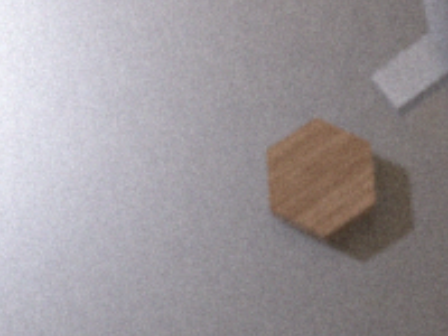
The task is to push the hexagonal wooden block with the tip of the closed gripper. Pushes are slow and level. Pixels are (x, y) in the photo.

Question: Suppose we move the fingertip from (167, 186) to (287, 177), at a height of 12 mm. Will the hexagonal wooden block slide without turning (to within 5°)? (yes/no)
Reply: yes
